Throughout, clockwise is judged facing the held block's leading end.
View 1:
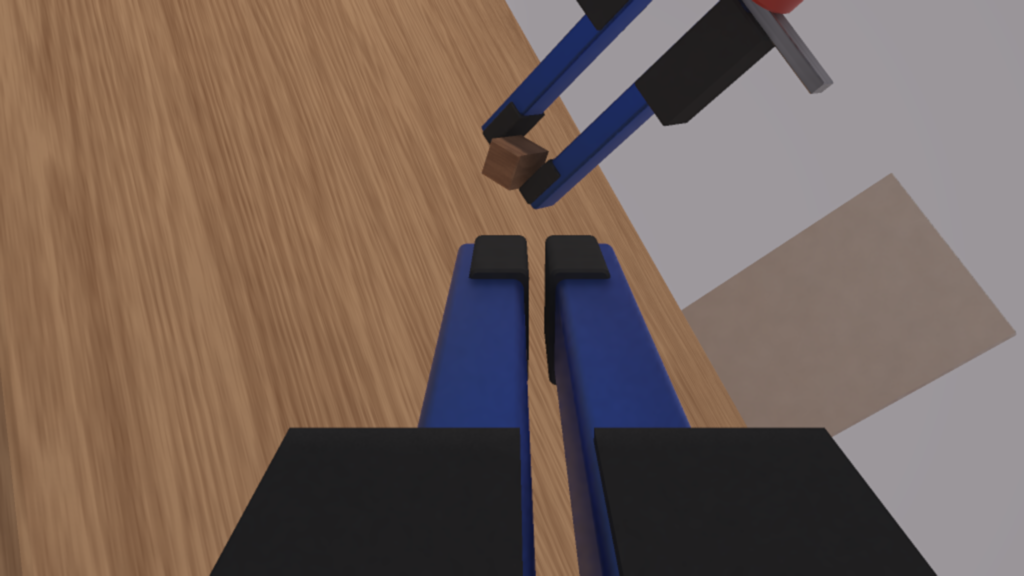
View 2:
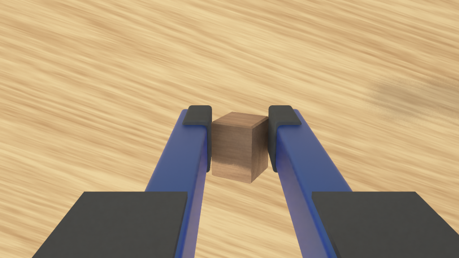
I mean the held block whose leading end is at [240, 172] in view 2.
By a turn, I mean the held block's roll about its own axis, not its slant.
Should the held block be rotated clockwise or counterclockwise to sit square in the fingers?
clockwise
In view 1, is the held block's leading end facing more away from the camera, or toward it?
toward
